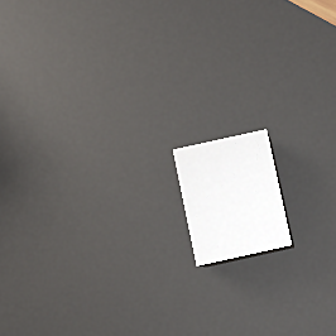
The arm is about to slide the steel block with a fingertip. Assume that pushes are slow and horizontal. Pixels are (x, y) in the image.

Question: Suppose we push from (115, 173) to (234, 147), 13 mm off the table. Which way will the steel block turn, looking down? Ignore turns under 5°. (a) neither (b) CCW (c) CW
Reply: c
